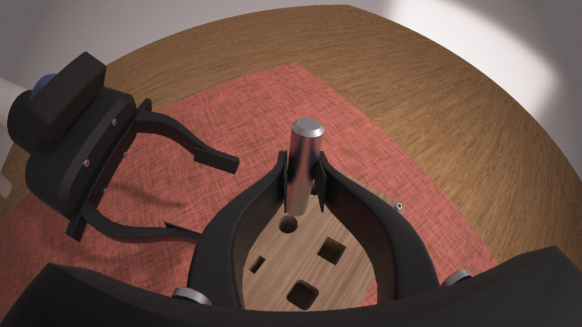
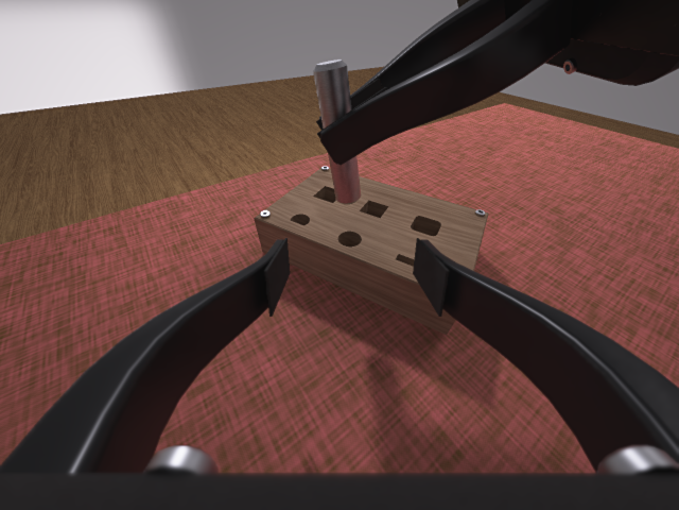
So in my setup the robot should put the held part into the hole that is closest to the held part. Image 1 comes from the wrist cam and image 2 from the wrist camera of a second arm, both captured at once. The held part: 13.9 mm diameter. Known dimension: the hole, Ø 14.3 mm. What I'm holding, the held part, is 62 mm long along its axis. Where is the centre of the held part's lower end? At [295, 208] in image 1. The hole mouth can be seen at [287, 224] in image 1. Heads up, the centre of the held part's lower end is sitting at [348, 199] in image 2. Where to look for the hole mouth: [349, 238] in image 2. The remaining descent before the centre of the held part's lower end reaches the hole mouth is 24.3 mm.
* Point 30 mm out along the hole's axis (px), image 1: [287, 206]
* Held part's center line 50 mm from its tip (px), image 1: [305, 145]
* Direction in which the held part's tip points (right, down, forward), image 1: [-0.08, 0.72, 0.69]
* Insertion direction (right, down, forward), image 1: [0.00, 0.60, 0.80]
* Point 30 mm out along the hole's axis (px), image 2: [352, 195]
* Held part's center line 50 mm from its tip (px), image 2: [333, 95]
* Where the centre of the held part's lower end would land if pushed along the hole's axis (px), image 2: [347, 233]
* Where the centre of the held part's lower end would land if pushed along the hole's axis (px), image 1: [294, 222]
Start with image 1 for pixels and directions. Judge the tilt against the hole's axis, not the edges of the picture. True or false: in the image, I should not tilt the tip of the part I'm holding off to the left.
True
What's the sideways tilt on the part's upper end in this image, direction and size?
Right, 4°
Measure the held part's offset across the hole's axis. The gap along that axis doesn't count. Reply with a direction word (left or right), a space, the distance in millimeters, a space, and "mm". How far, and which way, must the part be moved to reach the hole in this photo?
left 4.8 mm
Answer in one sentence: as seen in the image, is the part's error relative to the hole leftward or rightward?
Its error is rightward.
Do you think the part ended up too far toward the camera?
No
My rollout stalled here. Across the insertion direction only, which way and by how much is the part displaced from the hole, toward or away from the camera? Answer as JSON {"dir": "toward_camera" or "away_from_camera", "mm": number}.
{"dir": "away_from_camera", "mm": 1.1}
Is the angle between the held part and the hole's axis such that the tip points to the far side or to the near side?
Near side
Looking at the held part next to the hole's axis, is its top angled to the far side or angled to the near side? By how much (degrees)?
Far side, 9 deg
